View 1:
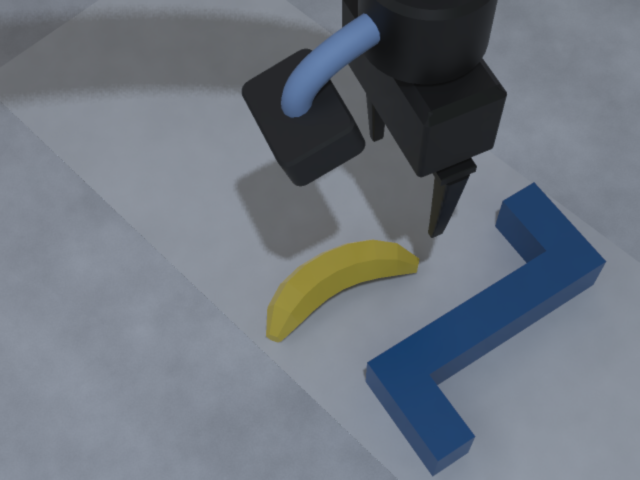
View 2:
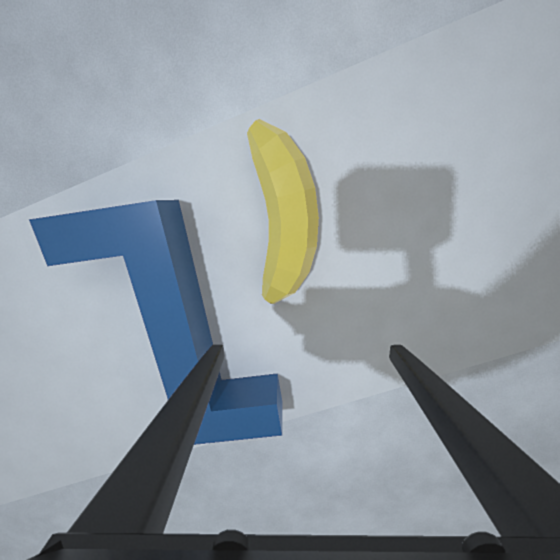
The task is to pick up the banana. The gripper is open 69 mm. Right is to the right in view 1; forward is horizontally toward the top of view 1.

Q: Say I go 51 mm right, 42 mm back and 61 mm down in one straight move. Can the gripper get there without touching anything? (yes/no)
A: no
